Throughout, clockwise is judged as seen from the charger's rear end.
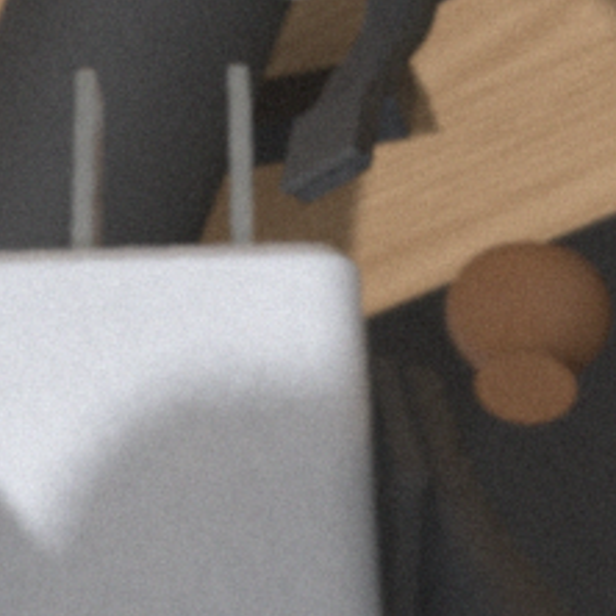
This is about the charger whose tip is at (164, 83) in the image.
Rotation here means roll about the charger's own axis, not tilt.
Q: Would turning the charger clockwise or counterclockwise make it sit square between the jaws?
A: Clockwise

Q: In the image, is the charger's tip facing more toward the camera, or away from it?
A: Away

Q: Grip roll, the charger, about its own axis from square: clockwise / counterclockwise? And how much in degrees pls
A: Counterclockwise, 4°
